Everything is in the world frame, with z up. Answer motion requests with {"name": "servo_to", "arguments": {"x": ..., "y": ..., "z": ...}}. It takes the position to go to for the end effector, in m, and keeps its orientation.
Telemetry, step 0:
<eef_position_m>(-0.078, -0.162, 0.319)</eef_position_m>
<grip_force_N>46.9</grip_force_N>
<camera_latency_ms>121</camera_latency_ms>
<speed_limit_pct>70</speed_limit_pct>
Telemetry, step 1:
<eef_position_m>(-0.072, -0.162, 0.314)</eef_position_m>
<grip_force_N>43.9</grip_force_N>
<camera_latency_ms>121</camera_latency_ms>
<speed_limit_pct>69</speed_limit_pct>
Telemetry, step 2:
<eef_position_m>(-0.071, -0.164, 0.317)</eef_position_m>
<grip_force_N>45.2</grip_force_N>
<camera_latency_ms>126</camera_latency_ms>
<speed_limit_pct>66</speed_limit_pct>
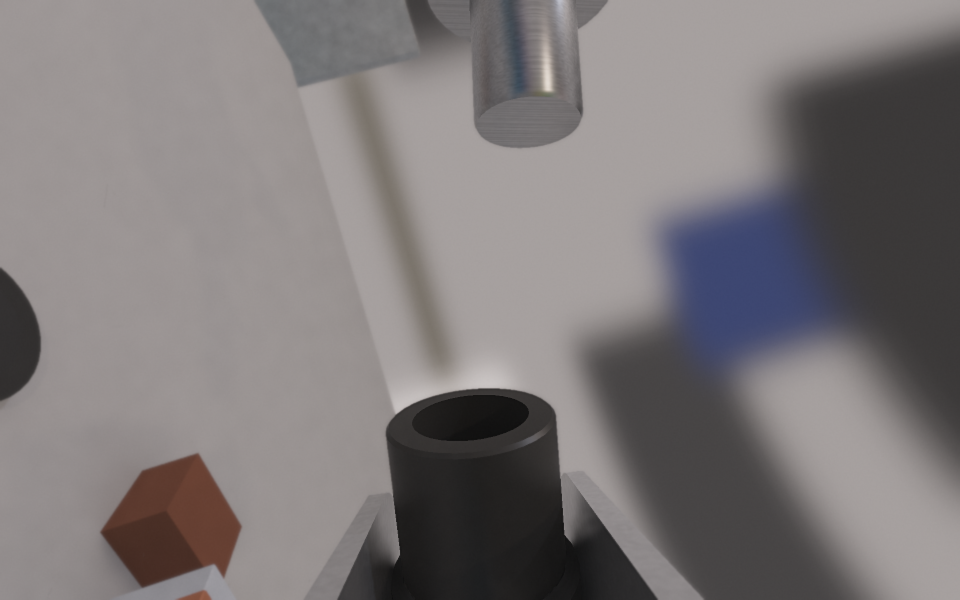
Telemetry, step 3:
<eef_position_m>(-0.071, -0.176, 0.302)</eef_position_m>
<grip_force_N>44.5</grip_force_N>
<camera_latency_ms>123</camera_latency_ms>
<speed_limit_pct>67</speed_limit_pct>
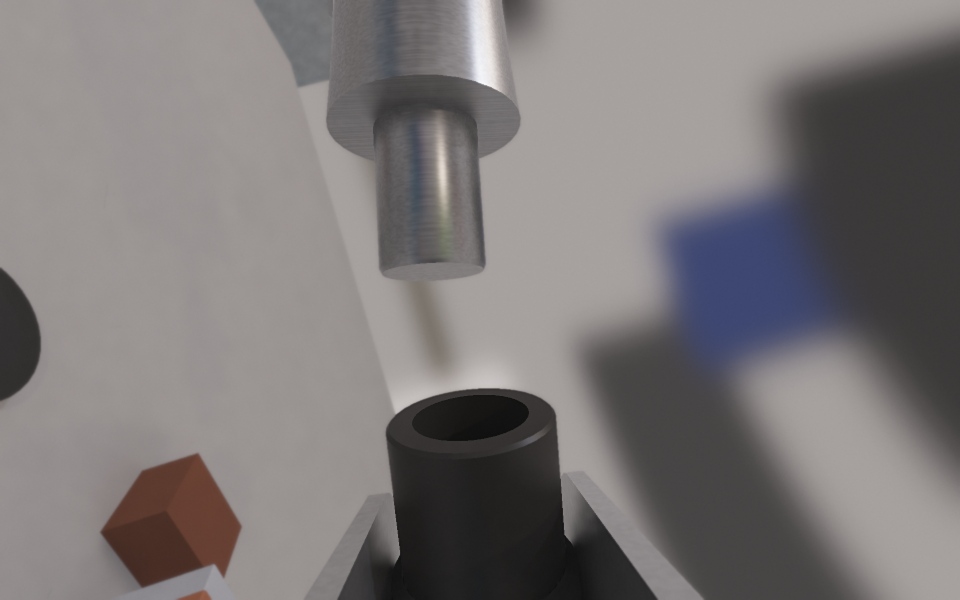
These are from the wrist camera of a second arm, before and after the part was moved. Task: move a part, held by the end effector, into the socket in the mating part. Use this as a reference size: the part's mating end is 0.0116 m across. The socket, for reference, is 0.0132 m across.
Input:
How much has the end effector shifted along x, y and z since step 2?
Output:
(0.000, -0.012, -0.015)
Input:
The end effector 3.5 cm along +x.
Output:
{"name": "servo_to", "arguments": {"x": -0.036, "y": -0.176, "z": 0.302}}
